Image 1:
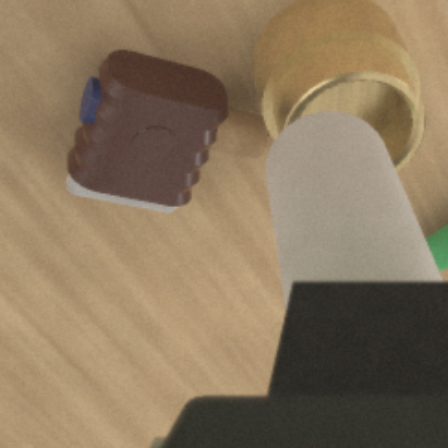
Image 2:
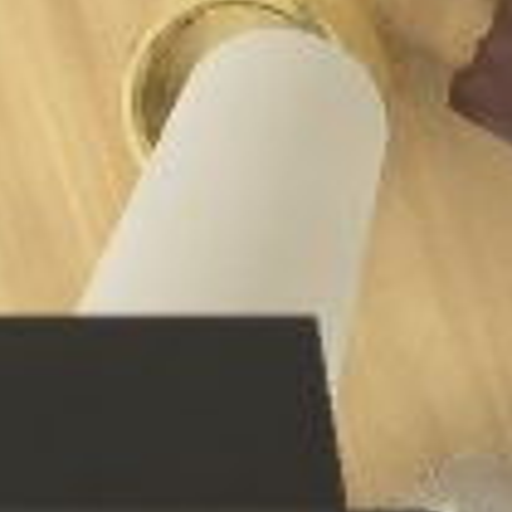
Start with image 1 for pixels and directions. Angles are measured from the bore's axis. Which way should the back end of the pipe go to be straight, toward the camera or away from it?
Away from the camera, by 15°.
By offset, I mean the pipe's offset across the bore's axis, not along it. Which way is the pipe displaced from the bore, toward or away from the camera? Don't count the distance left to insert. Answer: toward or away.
toward
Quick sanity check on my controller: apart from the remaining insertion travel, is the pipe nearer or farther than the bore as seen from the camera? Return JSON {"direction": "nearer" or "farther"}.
{"direction": "nearer"}
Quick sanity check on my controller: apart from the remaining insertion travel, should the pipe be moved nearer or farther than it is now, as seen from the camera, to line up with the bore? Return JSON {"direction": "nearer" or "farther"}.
{"direction": "farther"}
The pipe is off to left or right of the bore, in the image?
Left
